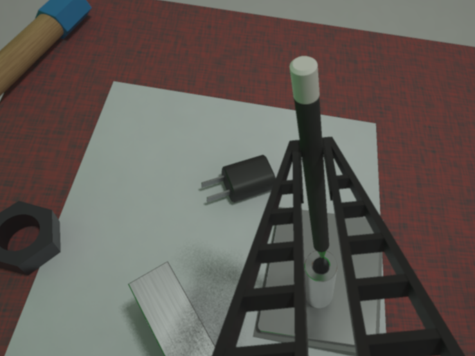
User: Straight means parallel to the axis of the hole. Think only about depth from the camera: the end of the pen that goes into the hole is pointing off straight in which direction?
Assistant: Toward the camera

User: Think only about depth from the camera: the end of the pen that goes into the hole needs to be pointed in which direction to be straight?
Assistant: Away from the camera

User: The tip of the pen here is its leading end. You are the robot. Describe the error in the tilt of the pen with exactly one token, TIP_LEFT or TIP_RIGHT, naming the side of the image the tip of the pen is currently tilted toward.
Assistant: TIP_RIGHT

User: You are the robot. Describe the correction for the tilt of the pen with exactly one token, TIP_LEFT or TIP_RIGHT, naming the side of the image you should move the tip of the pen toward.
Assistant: TIP_LEFT

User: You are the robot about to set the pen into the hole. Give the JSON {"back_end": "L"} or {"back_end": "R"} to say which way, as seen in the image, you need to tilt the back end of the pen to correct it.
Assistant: {"back_end": "R"}
